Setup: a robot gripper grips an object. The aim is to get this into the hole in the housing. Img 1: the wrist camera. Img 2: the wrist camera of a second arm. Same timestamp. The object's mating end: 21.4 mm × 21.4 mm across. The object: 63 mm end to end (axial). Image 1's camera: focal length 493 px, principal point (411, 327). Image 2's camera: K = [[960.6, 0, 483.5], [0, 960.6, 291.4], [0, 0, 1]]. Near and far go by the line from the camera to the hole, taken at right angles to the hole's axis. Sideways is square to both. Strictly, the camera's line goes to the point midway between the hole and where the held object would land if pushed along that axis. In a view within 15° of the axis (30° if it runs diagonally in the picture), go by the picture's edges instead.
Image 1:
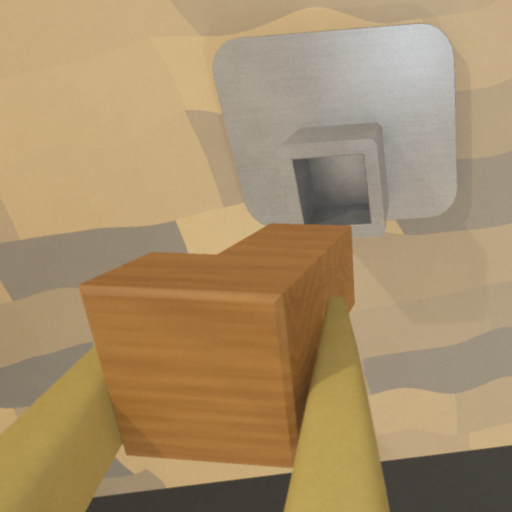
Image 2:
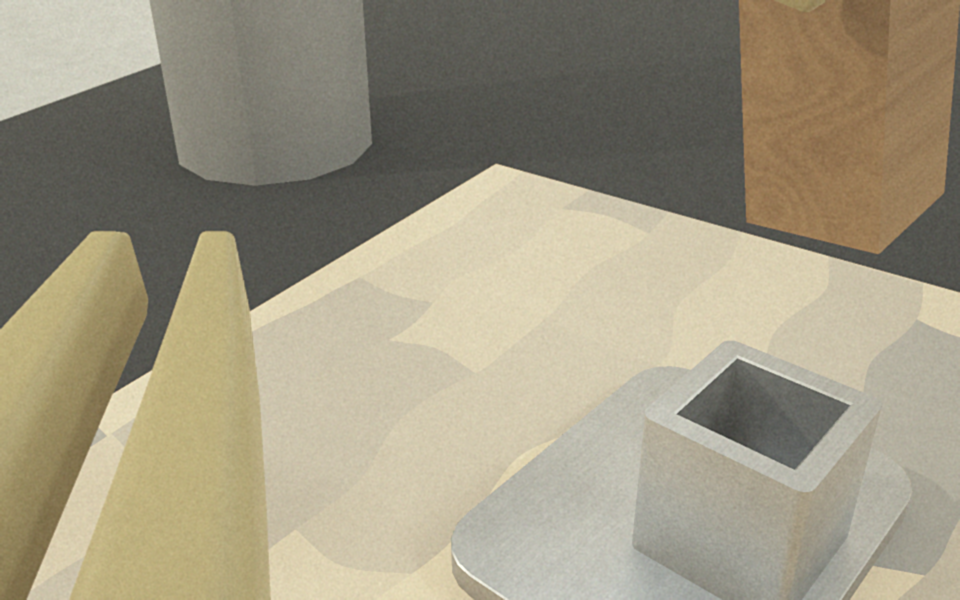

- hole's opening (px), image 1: (332, 193)
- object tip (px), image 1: (313, 264)
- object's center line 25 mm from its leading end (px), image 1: (281, 296)

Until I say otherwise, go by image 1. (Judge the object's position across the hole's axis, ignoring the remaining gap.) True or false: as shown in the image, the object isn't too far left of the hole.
True
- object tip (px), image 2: (844, 207)
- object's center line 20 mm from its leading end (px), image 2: (847, 84)
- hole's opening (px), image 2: (763, 408)
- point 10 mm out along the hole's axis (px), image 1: (328, 201)

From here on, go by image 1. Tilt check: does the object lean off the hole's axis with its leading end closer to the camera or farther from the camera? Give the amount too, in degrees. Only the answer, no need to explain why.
3° farther

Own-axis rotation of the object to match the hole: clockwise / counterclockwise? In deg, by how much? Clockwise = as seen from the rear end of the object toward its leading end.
4° counterclockwise
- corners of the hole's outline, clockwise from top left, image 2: (675, 412), (737, 356), (850, 403), (794, 468)
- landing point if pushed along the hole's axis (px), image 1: (335, 213)

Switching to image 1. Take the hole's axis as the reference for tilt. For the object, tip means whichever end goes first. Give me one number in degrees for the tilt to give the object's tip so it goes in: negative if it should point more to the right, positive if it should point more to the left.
+9°

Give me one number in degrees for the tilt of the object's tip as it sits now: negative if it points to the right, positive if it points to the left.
-9°

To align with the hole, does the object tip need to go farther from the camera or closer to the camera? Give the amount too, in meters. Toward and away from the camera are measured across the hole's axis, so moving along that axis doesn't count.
0.0060 m closer

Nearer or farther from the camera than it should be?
farther
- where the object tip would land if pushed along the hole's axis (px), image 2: (799, 424)
